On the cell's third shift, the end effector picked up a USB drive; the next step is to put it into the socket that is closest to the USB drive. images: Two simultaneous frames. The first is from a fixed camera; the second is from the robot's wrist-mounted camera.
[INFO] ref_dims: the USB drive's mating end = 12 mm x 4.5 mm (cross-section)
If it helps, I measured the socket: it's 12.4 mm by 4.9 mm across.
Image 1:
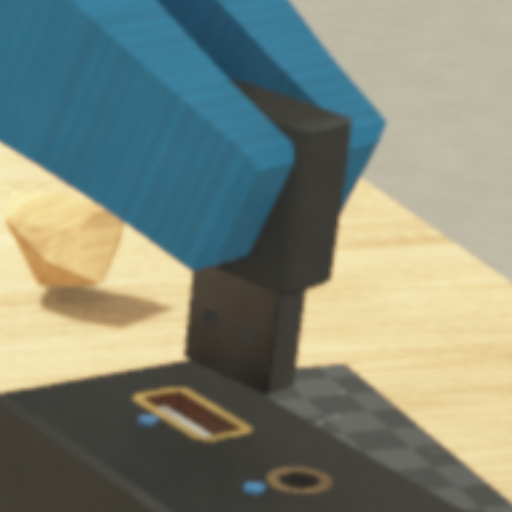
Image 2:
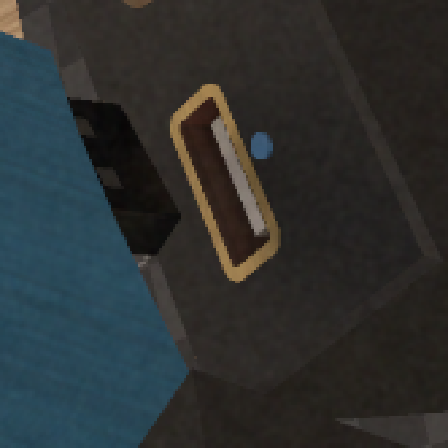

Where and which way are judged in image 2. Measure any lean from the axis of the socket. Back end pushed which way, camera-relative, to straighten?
Toward the camera.

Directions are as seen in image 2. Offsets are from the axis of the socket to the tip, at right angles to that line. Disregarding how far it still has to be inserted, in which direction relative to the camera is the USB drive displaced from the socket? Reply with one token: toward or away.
away

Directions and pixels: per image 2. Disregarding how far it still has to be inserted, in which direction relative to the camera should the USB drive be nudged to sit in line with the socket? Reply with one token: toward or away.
toward

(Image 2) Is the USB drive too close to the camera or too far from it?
Too far

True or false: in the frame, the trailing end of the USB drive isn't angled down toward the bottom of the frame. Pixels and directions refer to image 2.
True

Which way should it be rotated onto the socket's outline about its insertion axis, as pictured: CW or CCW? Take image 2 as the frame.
CW

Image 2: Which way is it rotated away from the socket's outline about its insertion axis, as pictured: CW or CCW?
CCW

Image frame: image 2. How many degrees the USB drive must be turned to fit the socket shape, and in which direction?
13.9° clockwise
